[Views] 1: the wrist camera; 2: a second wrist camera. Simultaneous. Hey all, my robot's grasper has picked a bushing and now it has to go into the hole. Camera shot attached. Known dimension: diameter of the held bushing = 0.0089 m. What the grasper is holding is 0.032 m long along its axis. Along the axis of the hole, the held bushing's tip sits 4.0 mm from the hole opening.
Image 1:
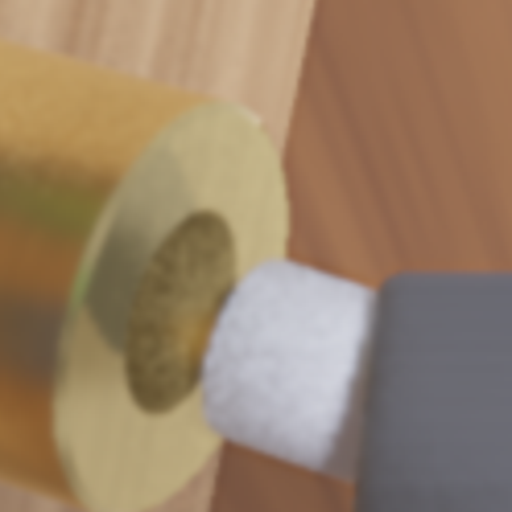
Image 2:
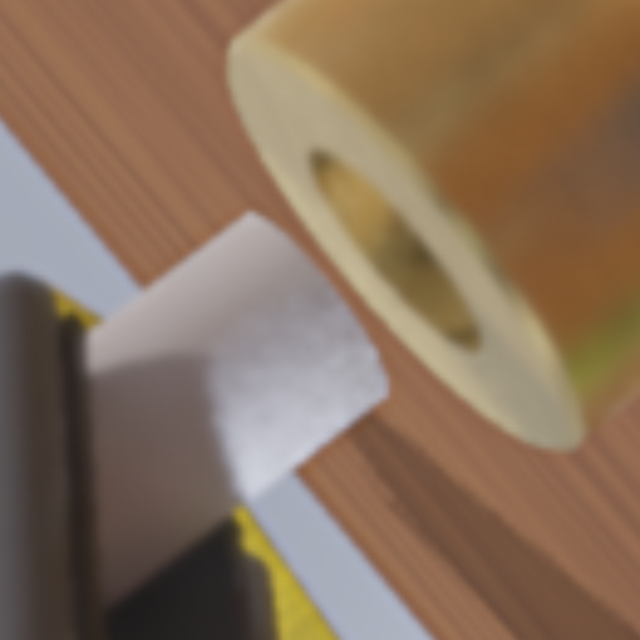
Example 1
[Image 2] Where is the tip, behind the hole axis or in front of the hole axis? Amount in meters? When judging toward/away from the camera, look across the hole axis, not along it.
In front, 0.0005 m
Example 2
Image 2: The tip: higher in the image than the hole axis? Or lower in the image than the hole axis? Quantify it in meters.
Higher, 0.0003 m
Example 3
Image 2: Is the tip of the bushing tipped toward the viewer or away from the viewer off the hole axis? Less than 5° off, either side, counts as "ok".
ok
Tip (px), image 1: (250, 347)
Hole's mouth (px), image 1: (182, 312)
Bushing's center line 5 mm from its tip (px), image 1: (343, 379)
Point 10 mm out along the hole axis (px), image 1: (366, 368)
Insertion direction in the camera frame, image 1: [-0.90, -0.25, 0.35]
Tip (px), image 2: (314, 305)
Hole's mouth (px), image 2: (394, 251)
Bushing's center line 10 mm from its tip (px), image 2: (113, 459)
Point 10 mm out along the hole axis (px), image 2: (201, 411)
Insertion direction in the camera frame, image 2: [0.77, -0.63, 0.14]
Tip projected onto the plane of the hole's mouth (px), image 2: (391, 242)
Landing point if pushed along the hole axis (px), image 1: (178, 325)
